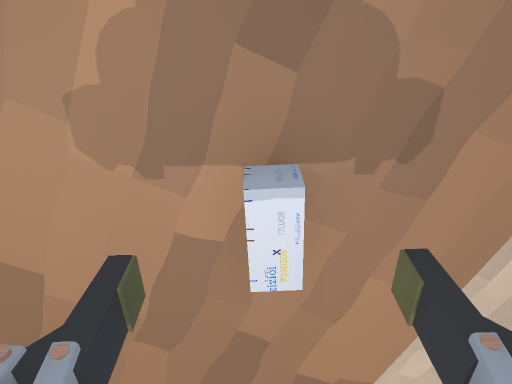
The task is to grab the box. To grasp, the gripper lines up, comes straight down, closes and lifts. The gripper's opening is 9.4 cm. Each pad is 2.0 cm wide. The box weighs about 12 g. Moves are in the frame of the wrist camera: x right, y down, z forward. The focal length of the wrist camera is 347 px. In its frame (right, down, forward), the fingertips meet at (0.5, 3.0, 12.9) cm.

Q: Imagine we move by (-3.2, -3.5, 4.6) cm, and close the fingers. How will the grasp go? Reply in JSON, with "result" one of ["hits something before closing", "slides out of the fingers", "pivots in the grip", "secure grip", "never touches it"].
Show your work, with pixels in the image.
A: Open fingertips: (107, 183) and (294, 179)
Their height above the table: 1.2 cm
Way in: a finger hits the box at (296, 209).
Answer: {"result": "hits something before closing"}

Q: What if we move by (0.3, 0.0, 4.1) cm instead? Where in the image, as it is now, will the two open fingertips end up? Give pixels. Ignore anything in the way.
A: (174, 255) and (366, 251)

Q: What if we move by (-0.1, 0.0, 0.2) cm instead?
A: (141, 274) and (390, 268)
